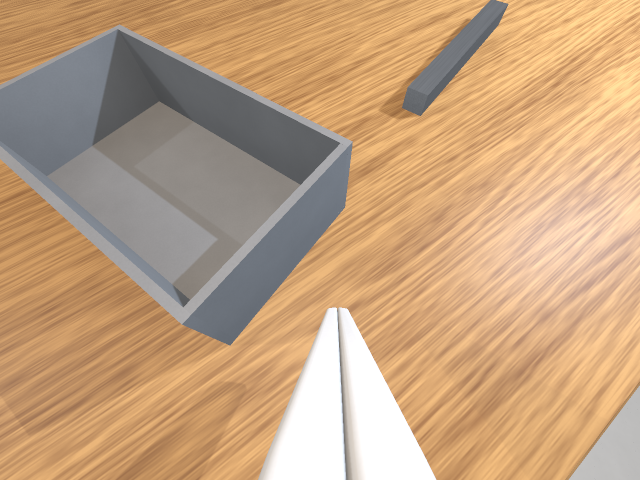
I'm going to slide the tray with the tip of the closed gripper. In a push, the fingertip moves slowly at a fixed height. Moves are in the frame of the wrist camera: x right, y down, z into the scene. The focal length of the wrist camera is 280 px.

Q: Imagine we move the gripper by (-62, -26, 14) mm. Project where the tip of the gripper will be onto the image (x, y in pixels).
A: (194, 247)

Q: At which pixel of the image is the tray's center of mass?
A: (173, 173)

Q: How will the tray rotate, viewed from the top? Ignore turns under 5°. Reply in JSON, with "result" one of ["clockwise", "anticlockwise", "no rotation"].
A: {"result": "clockwise"}

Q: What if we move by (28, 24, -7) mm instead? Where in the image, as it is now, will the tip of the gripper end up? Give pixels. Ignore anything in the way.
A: (415, 386)

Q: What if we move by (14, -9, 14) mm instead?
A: (368, 287)

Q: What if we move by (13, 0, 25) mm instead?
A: (361, 301)
